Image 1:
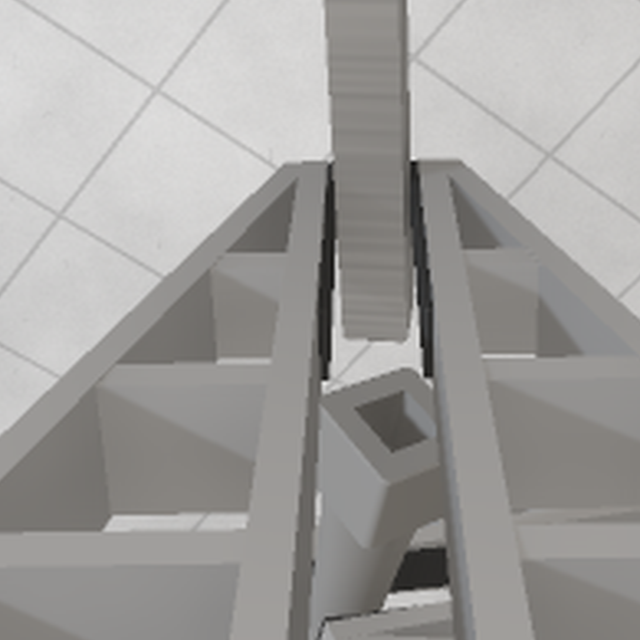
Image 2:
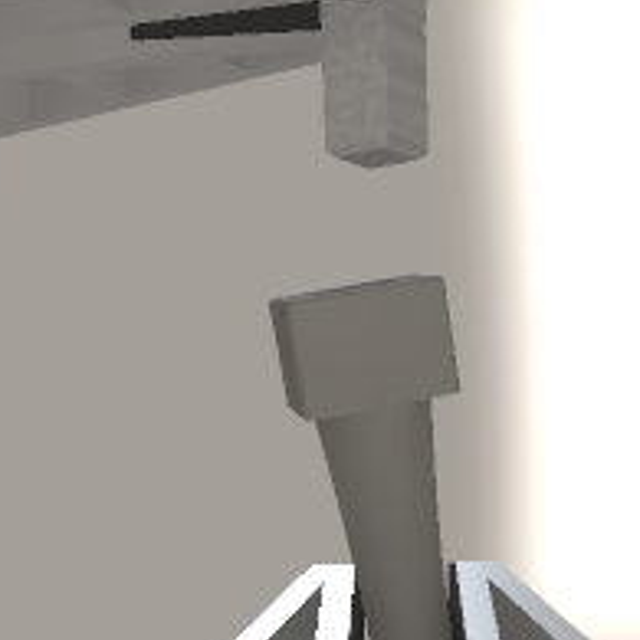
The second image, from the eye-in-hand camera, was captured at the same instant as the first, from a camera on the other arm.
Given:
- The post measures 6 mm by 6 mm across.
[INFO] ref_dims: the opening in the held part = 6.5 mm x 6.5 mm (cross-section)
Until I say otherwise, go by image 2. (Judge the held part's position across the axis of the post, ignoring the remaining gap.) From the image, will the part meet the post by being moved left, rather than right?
No
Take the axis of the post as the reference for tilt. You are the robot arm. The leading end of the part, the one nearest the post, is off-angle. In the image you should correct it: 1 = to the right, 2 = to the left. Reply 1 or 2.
1
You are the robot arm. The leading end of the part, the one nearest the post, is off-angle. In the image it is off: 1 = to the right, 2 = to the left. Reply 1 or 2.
2
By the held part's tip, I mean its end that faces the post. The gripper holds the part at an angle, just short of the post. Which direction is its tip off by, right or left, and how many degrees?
Left, 8 degrees
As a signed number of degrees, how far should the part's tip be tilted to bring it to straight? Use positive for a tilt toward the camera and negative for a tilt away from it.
-11°
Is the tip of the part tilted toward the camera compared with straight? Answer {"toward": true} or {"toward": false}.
{"toward": true}
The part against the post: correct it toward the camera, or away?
away
